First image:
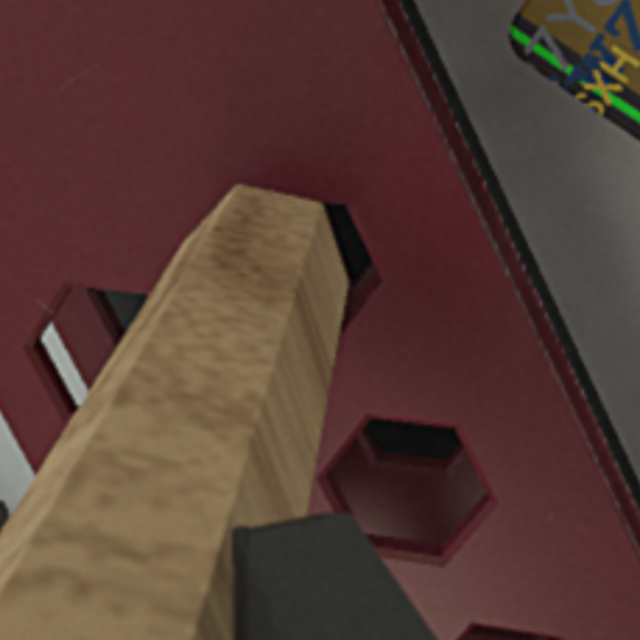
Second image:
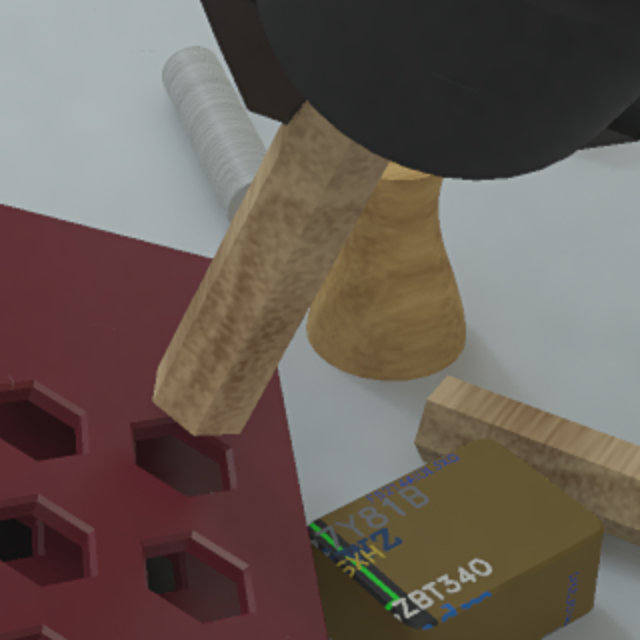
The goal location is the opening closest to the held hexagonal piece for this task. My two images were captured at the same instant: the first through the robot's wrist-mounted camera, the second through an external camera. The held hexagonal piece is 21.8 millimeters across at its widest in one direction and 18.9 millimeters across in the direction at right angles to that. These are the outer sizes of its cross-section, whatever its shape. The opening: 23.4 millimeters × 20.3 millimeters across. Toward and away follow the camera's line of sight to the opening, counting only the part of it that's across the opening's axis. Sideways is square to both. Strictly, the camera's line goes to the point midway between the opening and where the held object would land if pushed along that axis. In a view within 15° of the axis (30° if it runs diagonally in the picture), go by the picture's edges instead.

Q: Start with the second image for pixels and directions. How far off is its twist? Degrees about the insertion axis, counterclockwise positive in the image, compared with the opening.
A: -8.9

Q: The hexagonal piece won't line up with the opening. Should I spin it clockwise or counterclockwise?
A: Spin it 8.9° counterclockwise.

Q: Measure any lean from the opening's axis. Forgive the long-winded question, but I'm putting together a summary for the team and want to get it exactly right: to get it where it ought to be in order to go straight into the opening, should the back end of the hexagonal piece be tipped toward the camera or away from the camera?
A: Away

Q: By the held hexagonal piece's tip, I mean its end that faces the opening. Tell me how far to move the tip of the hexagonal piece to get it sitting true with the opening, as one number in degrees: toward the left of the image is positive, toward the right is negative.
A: -2.1°

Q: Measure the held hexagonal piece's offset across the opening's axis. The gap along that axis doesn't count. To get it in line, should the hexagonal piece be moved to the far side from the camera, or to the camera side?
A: To the camera side, 4.7 mm.

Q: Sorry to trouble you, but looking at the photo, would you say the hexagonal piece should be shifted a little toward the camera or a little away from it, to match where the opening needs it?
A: toward

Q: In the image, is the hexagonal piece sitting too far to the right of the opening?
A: No
